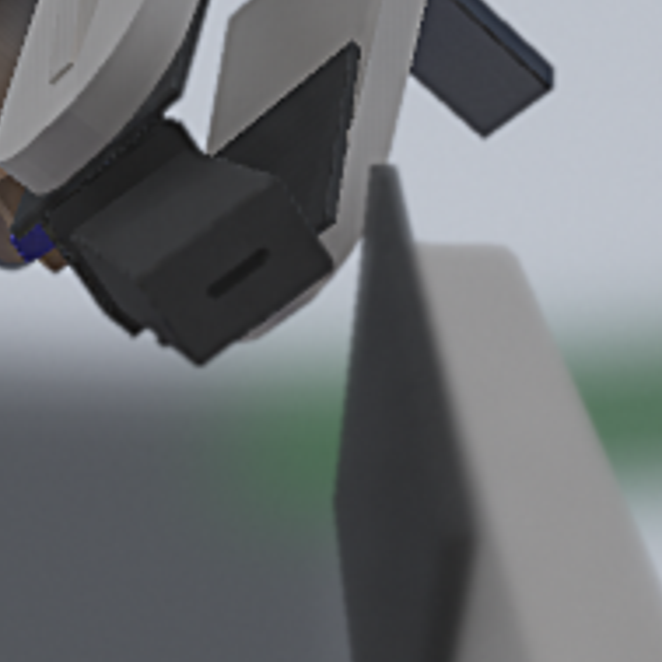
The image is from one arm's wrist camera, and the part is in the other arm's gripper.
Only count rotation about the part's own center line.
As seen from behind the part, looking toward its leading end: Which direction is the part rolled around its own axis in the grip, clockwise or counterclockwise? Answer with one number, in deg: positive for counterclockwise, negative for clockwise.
+17
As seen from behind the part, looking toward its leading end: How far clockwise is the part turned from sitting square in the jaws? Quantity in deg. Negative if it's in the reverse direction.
-17
